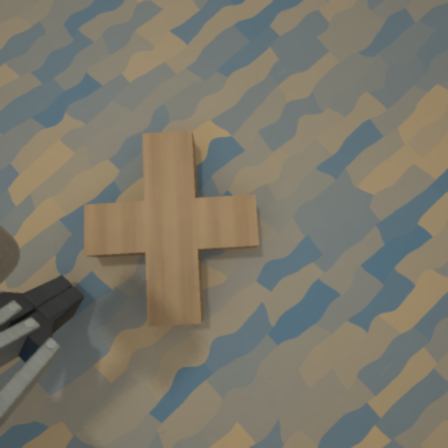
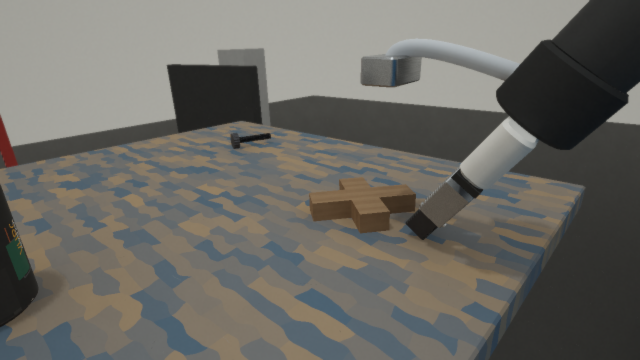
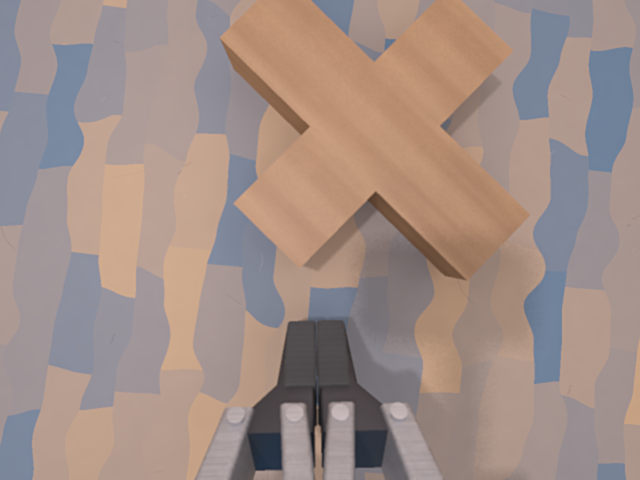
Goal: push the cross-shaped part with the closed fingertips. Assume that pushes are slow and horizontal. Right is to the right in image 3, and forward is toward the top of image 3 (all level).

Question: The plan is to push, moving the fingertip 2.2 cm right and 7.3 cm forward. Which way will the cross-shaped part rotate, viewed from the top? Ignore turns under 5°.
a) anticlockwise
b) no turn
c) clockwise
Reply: b
